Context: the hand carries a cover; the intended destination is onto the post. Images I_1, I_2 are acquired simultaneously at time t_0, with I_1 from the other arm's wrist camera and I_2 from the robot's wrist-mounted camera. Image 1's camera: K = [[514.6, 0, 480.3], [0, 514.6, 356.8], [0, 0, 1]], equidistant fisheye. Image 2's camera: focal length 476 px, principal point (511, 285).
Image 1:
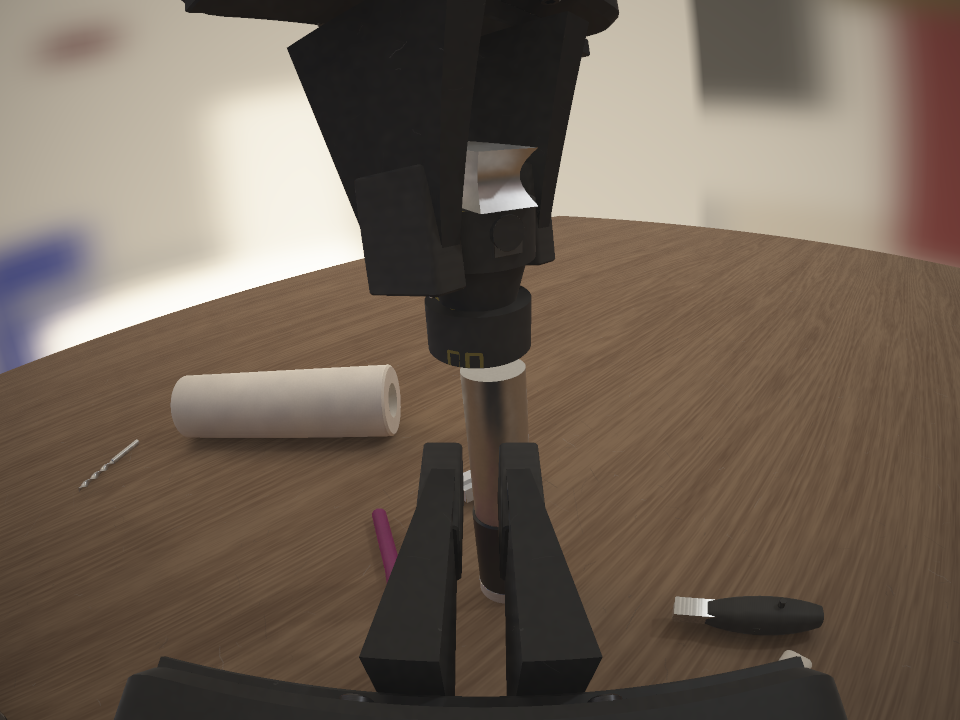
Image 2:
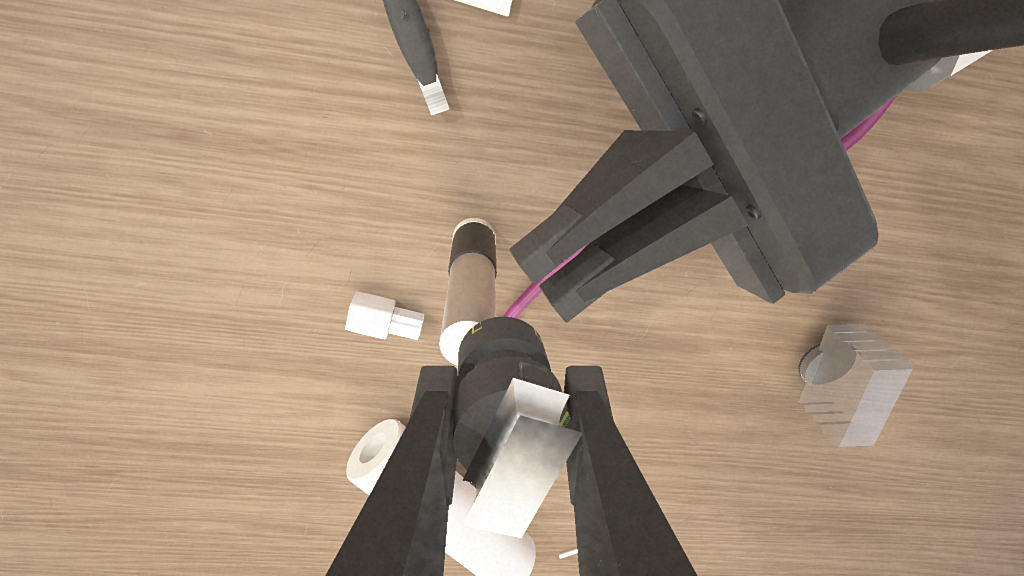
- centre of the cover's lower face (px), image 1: (479, 344)
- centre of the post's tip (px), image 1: (492, 367)
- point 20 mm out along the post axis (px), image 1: (487, 296)
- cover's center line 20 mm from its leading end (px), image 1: (476, 265)
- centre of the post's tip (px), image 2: (468, 344)
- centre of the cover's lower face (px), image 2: (501, 354)
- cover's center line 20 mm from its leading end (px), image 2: (507, 396)
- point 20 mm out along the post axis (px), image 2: (465, 387)
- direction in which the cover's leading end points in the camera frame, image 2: [-0.10, -0.40, 0.91]
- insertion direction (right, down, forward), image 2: [-0.04, -0.49, 0.87]
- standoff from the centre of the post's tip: 11.1 mm
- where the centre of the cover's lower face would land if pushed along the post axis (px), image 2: (500, 332)
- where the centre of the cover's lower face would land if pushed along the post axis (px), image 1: (483, 385)

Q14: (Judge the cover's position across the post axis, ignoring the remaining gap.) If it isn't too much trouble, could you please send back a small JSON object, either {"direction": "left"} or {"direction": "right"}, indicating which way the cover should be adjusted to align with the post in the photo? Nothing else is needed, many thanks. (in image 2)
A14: {"direction": "left"}

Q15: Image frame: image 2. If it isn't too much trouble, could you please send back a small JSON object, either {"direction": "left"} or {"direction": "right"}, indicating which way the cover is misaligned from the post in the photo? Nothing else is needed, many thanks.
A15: {"direction": "right"}

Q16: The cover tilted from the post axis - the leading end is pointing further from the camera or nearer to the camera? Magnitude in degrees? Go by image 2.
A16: 5.7° further

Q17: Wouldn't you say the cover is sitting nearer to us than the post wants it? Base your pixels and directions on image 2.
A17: Yes

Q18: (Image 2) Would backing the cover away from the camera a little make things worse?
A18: No

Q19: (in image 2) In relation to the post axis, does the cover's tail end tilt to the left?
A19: no

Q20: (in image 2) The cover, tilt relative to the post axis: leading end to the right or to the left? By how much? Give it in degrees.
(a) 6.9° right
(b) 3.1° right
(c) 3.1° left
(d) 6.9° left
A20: c
